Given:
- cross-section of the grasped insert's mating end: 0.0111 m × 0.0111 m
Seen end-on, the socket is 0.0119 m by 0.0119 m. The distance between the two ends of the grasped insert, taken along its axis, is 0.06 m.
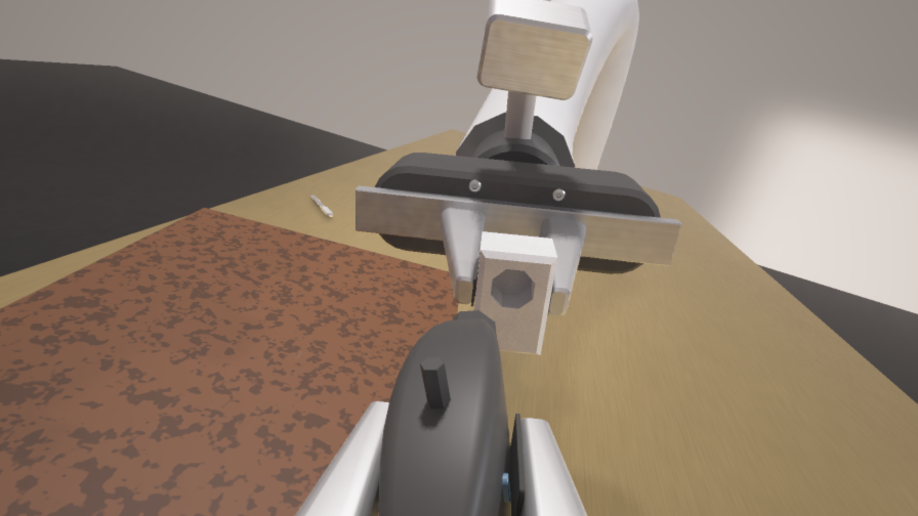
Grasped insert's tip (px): (472, 330)
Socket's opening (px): (512, 289)
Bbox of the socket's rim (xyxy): [490, 269, 534, 308]
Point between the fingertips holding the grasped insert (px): (457, 427)
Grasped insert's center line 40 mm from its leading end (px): (452, 471)
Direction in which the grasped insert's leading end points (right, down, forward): [0.10, -0.42, 0.90]
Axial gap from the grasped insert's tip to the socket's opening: 2.5 cm
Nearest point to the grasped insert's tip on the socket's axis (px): (515, 337)
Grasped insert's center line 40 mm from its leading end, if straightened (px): (459, 466)
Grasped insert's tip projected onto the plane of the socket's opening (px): (476, 283)
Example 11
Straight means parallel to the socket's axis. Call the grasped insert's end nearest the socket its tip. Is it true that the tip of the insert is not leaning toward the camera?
No
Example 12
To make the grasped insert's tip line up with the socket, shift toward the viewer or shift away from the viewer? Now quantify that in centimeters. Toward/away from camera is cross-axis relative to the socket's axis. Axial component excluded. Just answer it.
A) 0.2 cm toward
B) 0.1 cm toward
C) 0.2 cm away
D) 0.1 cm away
C
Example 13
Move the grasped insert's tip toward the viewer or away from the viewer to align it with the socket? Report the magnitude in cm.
Away, 0.2 cm
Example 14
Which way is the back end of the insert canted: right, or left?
It's canted left.
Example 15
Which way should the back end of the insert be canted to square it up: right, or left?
It should be canted right.
